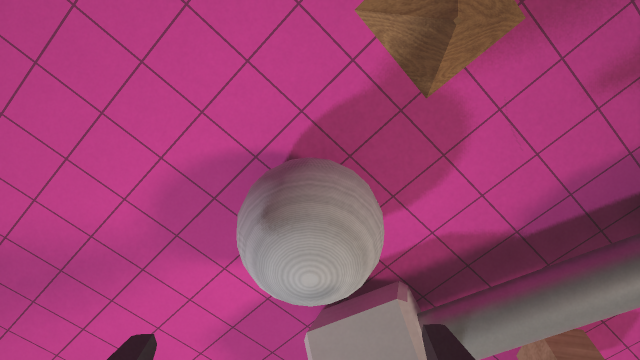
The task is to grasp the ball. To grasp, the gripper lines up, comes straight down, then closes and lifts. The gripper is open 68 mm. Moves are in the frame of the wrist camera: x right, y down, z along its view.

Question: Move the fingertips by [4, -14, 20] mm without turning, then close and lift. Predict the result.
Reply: It slips out of the fingers as they lift.

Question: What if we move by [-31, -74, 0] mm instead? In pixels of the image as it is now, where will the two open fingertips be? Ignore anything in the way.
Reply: [34, 48] and [300, 38]

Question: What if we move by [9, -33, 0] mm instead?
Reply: [189, 211] and [456, 201]

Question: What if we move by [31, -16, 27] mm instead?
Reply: [285, 256] and [498, 248]

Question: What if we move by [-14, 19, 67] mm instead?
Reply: [186, 323] and [349, 318]

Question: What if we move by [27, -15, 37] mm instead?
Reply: [275, 254] and [473, 247]

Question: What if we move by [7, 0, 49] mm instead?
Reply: [226, 288] and [408, 282]
